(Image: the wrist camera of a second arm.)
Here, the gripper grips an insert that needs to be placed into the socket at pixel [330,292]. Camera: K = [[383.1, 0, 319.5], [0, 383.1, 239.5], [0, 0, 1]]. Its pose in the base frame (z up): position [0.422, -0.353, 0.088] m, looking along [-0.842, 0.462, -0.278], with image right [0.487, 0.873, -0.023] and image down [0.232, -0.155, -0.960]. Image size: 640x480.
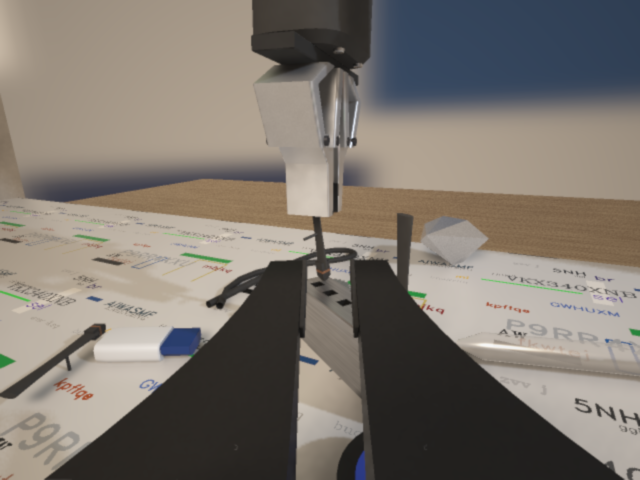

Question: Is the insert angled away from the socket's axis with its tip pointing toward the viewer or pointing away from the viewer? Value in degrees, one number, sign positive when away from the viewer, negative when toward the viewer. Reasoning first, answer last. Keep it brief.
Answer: If it were straight, the insert would be seen about 68° from end-on
It's seen about 62° from end-on
Its rear end leans 68 - 62 = 6° toward the viewer, so its tip points away from the viewer
Answer: 6
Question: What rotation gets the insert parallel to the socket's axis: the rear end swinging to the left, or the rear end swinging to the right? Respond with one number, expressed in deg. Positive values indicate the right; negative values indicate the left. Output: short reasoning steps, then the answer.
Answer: Tip at (324, 279)
30 mm back along its center line: (318, 232)
If it were straight, that would be at (323, 229)
The difference has a component of 5.2 px to the left
At about 1.8 px/mm, that's 5.2 / 1.8 = 2.9 mm
Its rear end leans asin(2.9 / 30) = 6° that way, so its tip points to the right
Answer: 6
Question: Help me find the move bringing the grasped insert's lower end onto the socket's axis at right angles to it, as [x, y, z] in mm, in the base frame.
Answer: [17.0, -6.2, 0.0]
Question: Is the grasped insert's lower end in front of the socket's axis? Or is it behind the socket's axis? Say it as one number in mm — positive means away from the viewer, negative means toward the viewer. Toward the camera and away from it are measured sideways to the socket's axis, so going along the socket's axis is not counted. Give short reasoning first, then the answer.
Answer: Tip at (324, 279), socket at (330, 292)
Gap along the axis ≈ 0.3 mm
Pushed straight in, it lands at (324, 280)
Its miss has a component of 12.6 px away from the viewer
Scale that way ≈ 0.71 px/mm
Offset = 12.6 / 0.71 = 17.7 mm
Answer: 17.7
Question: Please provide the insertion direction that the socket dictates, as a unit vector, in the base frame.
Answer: [0.00, 0.00, -1.00]
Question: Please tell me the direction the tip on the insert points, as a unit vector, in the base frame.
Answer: [-0.05, 0.14, -0.99]
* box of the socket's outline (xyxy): [322, 289, 338, 296]
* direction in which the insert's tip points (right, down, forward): [0.12, 0.92, 0.38]
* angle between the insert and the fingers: 11°
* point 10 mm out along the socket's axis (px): (330, 275)
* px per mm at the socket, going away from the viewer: 0.8
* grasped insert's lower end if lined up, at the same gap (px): (330, 292)
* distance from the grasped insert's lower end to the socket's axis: 18.1 mm
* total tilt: 8°
